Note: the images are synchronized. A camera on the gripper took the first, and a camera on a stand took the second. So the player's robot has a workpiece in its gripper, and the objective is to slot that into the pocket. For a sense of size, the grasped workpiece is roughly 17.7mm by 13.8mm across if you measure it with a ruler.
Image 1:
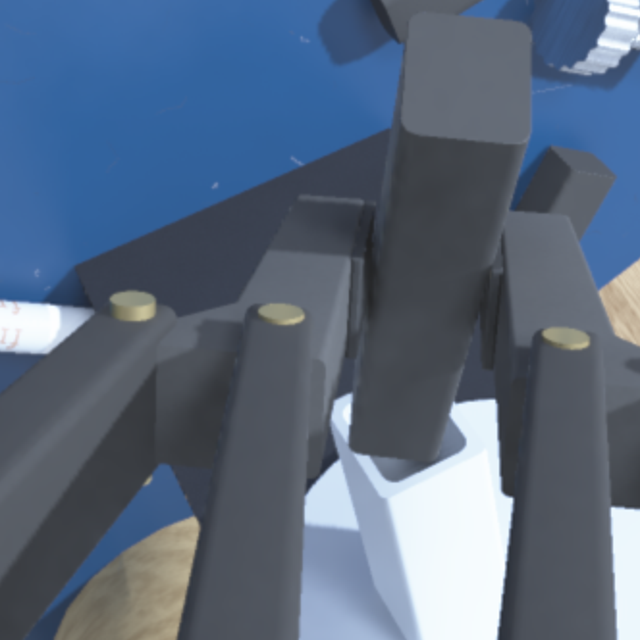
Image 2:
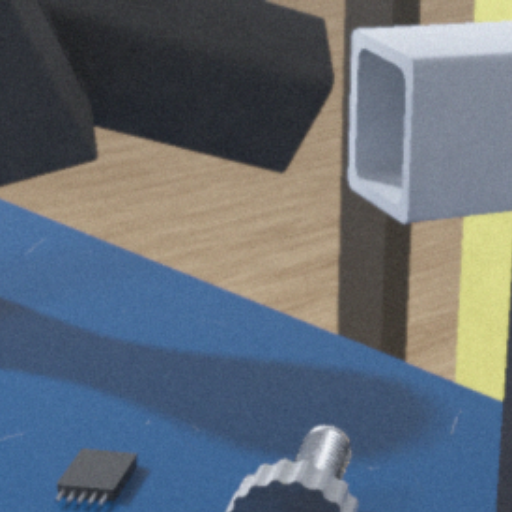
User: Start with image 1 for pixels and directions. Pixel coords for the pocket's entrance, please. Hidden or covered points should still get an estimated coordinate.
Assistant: (403, 427)
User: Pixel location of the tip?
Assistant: (396, 406)
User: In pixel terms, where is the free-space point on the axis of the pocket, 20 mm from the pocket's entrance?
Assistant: (385, 345)
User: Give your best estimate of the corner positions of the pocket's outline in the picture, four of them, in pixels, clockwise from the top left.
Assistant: (338, 408), (417, 371), (472, 446), (388, 487)
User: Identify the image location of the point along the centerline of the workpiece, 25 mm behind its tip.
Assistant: (414, 323)
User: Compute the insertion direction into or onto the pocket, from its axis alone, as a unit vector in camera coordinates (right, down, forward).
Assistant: [0.19, 0.71, 0.67]
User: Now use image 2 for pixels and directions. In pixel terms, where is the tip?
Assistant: (302, 96)
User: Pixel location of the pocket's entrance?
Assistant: (379, 125)
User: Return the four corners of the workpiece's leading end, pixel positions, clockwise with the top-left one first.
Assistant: (324, 11), (336, 84), (281, 180), (271, 107)
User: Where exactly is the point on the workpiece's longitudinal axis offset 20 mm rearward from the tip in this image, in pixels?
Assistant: (155, 55)
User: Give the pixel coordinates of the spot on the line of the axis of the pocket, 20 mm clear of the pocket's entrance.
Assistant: (240, 137)
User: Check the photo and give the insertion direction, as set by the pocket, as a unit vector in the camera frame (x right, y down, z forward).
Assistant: [0.86, -0.16, 0.49]
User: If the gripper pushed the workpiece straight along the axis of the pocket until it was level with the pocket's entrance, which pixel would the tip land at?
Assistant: (387, 90)
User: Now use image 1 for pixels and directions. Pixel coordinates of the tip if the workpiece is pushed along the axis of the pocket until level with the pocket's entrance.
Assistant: (407, 455)
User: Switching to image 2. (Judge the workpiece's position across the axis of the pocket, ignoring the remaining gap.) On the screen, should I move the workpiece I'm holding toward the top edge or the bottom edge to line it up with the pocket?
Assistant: bottom
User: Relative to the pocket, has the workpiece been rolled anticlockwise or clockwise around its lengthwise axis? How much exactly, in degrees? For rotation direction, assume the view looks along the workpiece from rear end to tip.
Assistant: clockwise, 30°
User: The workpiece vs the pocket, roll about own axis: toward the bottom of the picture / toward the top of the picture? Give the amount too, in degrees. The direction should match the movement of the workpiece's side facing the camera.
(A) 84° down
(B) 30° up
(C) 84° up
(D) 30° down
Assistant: D
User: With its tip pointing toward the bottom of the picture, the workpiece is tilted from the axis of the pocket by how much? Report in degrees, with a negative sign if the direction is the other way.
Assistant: 18
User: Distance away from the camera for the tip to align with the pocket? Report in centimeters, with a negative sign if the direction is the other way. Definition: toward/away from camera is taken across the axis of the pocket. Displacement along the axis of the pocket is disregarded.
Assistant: 0.4
